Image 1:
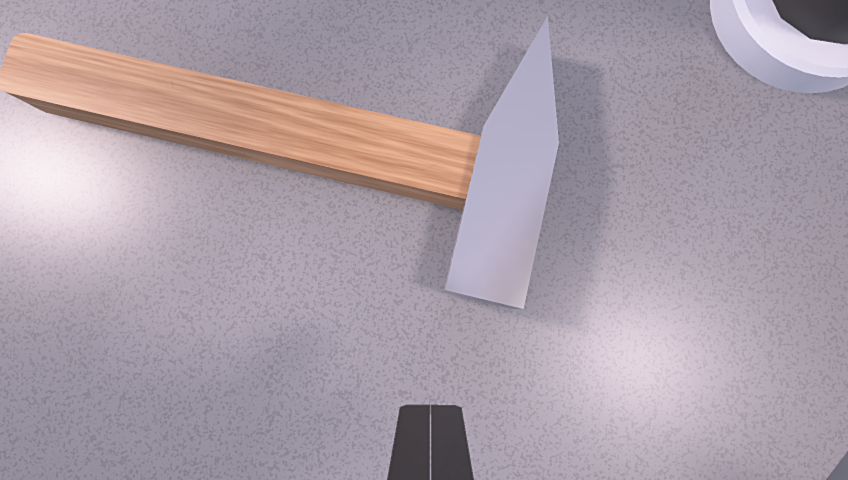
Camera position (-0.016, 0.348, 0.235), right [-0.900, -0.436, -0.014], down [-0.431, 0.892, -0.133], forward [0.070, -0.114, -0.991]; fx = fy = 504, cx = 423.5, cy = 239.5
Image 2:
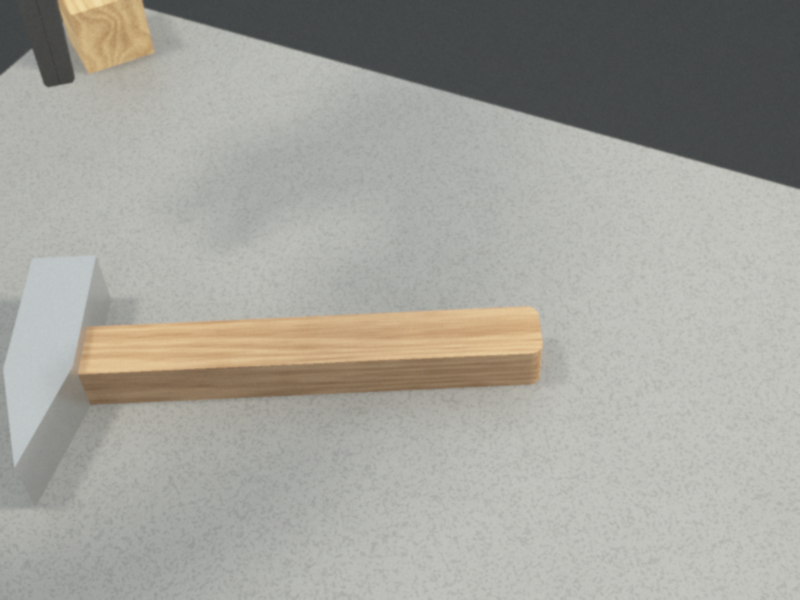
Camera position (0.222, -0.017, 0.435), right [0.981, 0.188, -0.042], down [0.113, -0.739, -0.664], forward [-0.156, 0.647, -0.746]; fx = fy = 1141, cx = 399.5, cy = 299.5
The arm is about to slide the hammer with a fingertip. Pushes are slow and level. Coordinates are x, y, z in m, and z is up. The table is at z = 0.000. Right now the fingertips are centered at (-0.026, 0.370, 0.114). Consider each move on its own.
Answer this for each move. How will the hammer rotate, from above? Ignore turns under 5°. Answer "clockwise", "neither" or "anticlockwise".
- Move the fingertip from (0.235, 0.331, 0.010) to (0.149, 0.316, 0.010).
neither
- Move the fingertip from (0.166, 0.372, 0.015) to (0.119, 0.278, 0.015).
clockwise
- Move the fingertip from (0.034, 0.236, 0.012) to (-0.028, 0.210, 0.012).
clockwise
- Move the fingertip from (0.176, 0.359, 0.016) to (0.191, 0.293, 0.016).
clockwise
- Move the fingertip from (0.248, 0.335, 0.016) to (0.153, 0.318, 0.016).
neither
